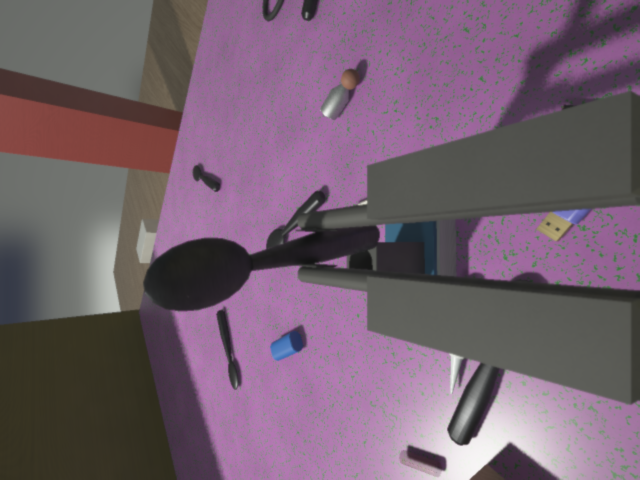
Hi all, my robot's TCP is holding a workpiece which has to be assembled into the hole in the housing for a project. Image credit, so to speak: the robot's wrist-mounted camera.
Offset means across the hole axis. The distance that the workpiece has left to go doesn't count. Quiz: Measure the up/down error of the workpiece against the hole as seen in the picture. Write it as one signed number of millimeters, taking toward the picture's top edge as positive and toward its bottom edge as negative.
+18 mm
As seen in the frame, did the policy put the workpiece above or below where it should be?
Above
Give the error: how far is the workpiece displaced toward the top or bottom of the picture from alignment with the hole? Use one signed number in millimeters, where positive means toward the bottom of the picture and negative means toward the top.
-18 mm
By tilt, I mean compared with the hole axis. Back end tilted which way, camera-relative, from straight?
Away from the camera.
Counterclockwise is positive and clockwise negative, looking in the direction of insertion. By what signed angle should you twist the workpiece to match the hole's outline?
+10°
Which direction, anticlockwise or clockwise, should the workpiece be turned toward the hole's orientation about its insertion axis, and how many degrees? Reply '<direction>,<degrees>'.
anticlockwise,10
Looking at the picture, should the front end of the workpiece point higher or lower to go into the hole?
lower
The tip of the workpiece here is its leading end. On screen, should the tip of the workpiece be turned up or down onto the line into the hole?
down
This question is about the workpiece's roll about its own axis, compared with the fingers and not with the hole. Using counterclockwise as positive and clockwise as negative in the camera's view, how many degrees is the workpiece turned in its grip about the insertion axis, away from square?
-9°
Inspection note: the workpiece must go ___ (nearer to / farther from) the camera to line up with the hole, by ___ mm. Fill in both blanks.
Farther from, 15 mm
